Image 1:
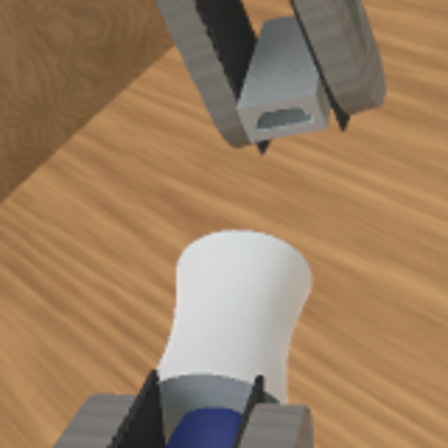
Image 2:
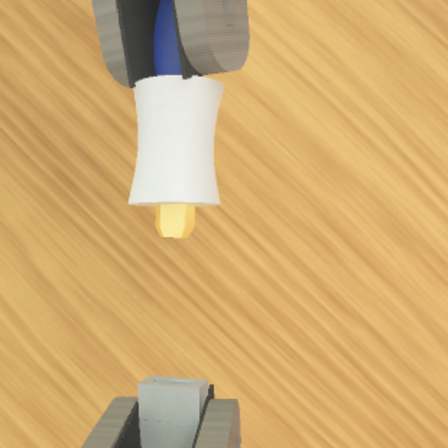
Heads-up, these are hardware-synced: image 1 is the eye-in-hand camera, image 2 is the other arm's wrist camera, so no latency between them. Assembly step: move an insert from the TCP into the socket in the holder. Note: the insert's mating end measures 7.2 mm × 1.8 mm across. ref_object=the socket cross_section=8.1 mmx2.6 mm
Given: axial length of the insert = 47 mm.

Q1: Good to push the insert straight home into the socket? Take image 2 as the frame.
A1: Yes. It's lined up and straight, so push it straight in.
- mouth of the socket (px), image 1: [282, 118]
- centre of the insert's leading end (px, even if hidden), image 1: [251, 244]
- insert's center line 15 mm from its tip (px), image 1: [230, 336]
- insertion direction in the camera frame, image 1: [0.03, -0.68, 0.73]
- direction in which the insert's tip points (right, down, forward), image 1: [0.03, -0.68, 0.73]
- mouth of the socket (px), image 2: [173, 381]
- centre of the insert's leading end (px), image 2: [173, 237]
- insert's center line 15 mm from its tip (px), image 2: [175, 151]
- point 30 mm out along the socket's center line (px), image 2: [172, 211]
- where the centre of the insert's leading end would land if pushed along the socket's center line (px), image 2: [174, 381]
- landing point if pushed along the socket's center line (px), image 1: [280, 118]
